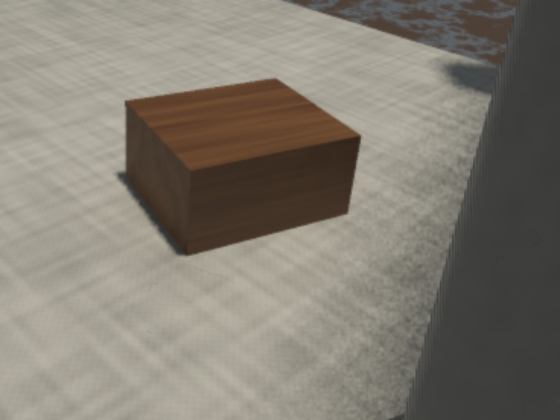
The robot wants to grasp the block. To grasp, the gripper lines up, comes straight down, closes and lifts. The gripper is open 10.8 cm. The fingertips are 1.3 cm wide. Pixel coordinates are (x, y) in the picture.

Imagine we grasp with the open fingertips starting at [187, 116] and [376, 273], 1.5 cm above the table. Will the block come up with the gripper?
Yes
